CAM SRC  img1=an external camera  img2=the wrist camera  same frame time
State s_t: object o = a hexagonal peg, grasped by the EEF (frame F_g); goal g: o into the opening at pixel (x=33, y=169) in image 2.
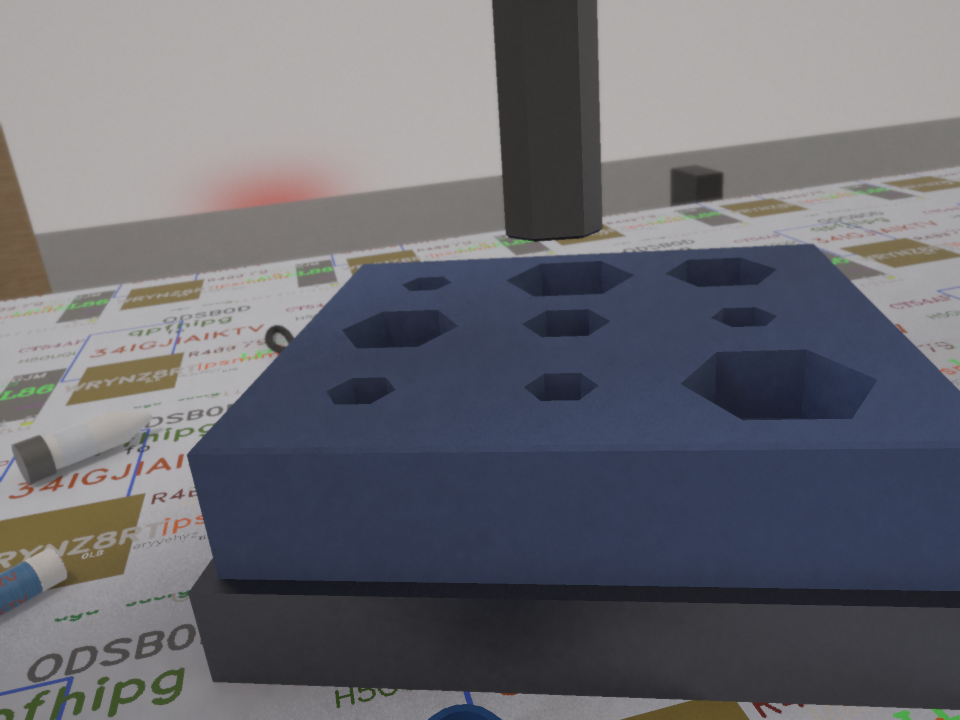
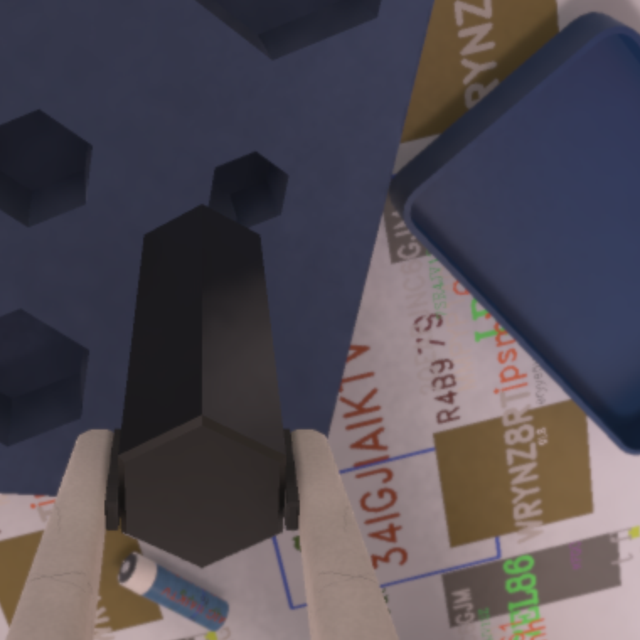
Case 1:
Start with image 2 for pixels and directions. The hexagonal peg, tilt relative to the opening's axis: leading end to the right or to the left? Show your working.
Leading end at (202, 262)
50 mm back along its center line: (202, 376)
If it were straight, that would be at (228, 378)
The difference has a component of 26.6 px to the left
At about 5.1 px/mm, that's 26.6 / 5.1 = 5.2 mm
Its back end leans asin(5.2 / 50) = 6° that way, so its leading end points to the right
So: Right
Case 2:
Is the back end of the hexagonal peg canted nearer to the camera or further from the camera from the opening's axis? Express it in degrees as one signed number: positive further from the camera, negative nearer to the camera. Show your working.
Leading end at (202, 262)
50 mm back along its center line: (202, 376)
If it were straight, that would be at (228, 378)
The difference has a component of 4.0 px nearer to the camera
At about 4.31 px/mm, that's 4.0 / 4.31 = 0.9 mm
Its back end leans asin(0.9 / 50) = 1° that way, so its leading end points further from the camera
So: -1
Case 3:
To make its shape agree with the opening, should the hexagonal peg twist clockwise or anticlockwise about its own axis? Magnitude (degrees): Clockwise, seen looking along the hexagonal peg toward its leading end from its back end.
Clockwise, 9°
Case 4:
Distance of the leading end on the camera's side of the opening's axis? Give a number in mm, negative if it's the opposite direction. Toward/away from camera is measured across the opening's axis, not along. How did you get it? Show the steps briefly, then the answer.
Image 2: leading end at (202, 262), opening at (33, 169)
Image 1: leading end at (554, 234), opening at (566, 322)
Let g be the gap along the axis, d the offset away from image 2's camera, and s the offset to the right in image 2
s ≈ 40.6 mm
In image 2 it looks 17.8 mm out along the axis: 0.38 g + 0.91 d - 0.17 s = 17.8
In image 1 it looks 28.4 mm out along the axis: 0.94 g - 0.05 d - 0.34 s = 28.4
Solving: g = 45.3 mm, d = 8.2 mm
So: -8.2
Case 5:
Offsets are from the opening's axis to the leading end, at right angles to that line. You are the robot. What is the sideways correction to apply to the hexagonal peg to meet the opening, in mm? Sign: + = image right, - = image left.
-40.6 mm
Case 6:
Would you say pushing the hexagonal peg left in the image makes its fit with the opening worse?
No
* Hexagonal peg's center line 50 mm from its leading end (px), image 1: (547, 70)
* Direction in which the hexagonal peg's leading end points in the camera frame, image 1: [0.07, 0.96, 0.29]
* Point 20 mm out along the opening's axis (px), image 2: (30, 199)
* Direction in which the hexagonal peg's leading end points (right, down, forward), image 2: [0.00, -0.42, 0.91]
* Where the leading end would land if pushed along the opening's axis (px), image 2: (184, 187)
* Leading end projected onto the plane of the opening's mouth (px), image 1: (560, 364)
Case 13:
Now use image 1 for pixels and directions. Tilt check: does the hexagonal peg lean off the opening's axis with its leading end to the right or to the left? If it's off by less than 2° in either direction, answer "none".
none
